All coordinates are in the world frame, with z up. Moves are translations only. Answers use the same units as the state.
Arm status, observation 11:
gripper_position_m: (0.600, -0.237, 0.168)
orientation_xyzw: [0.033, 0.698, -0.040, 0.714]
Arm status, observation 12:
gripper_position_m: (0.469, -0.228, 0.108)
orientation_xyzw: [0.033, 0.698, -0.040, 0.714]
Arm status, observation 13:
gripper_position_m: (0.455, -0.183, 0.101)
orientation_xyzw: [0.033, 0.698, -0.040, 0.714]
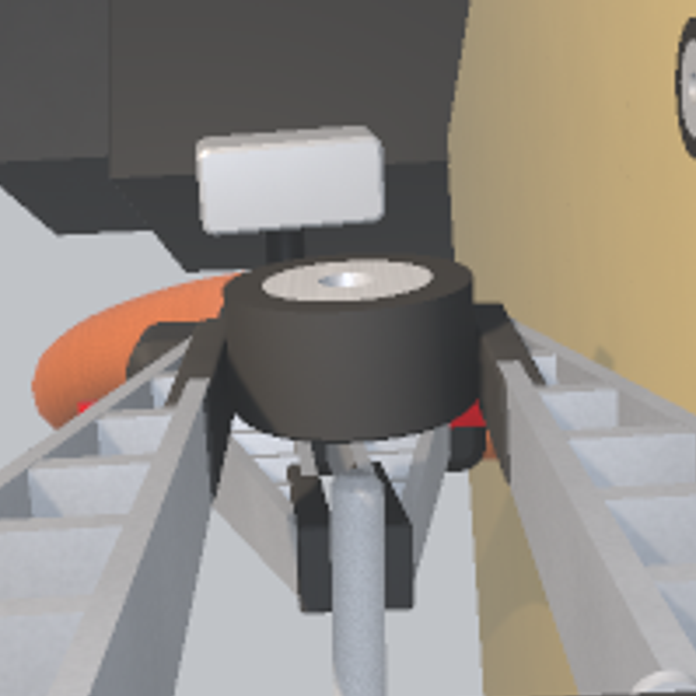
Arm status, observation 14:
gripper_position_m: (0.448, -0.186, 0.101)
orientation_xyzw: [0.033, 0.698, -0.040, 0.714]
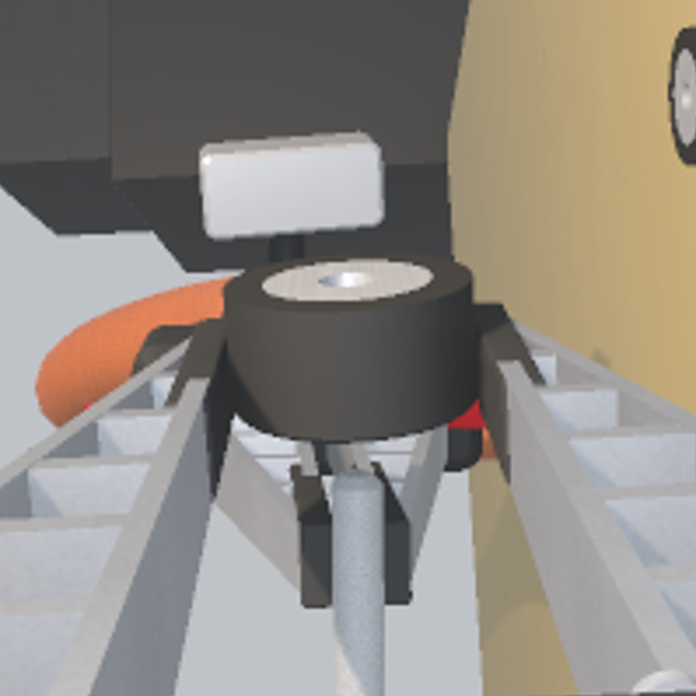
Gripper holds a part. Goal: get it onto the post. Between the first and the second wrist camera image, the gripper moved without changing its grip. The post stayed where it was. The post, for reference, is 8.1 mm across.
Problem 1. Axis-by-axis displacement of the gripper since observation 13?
(-0.007, -0.003, 0.000)
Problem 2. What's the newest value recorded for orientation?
[0.033, 0.698, -0.040, 0.714]
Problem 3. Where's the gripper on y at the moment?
-0.186
